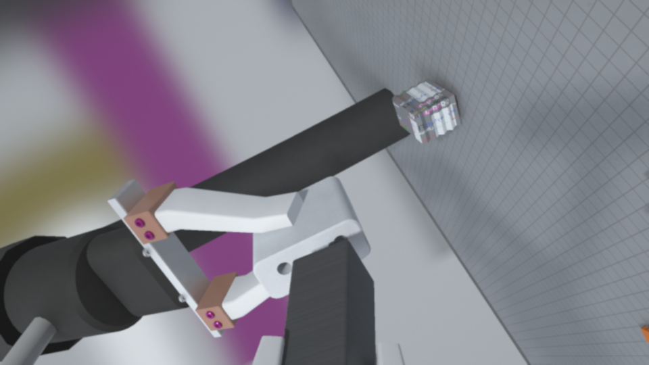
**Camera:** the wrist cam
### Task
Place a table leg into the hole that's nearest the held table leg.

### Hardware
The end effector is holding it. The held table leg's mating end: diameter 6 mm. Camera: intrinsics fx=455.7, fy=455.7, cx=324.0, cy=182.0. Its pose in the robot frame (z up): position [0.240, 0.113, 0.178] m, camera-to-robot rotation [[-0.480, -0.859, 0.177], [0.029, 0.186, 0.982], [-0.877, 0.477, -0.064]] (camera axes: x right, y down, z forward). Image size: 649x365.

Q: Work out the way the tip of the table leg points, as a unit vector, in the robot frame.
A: [0.55, 0.77, -0.33]
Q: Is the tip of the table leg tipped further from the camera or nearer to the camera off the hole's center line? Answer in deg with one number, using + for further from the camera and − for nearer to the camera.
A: -2
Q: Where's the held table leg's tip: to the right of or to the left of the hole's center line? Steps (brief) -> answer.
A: Tip at (334, 246), hole at (341, 241)
Gap along the axis ≈ 0.7 mm
Pushed straight in, it lands at (334, 245)
Its miss has a component of 7.1 px to the left
Scale that way ≈ 2.33 px/mm
Offset = 7.1 / 2.33 = 3.0 mm
=> left
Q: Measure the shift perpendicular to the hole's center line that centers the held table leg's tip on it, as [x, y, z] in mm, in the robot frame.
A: [0.0, -0.5, -3.1]
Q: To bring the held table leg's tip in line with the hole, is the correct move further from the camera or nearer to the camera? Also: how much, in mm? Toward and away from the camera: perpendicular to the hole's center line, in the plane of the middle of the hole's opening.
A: 0.7 mm nearer
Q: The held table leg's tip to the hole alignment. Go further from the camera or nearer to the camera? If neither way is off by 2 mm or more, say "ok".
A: ok
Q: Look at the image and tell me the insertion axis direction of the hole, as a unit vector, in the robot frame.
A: [0.58, 0.81, -0.12]
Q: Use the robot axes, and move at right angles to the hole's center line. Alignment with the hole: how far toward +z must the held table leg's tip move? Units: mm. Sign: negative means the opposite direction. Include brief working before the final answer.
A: Move to the right ≈ 3.0 mm, along [-0.19, -0.02, -0.98]
Move further from the camera ≈ -0.7 mm, along [-0.79, 0.59, 0.14]
z: 3.0 × -0.98 + -0.7 × 0.14 = -3.0 mm
=> -3.0
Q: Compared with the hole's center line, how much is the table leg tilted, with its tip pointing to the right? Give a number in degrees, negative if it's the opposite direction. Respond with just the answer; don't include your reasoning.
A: 12
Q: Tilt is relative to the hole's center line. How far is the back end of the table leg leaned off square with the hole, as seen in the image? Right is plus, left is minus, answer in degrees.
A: -12°
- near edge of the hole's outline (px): (339, 235)
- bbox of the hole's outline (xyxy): [333, 235, 348, 248]
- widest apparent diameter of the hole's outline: 15 px
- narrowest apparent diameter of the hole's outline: 13 px
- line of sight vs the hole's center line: 33°
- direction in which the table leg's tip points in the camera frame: [0.05, -0.49, 0.87]
